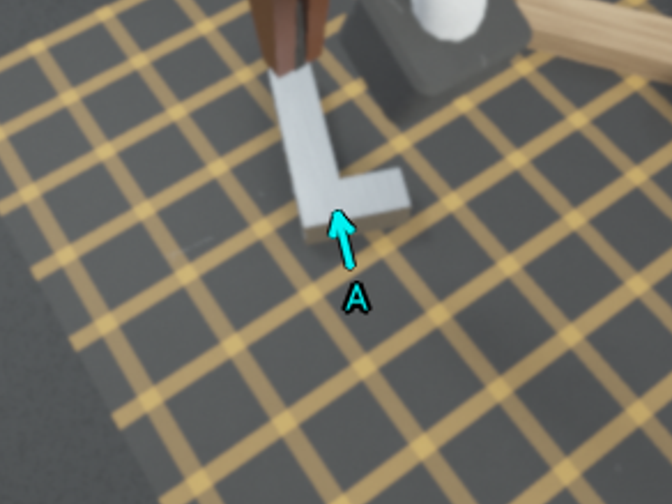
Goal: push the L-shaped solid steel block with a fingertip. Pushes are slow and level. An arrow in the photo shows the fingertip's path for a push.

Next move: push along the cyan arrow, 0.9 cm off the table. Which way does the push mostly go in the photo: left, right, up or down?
up

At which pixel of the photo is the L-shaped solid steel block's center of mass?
(322, 162)

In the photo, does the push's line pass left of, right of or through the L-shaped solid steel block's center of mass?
Through it

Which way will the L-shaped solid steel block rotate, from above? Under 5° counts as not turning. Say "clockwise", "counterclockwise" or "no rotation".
no rotation
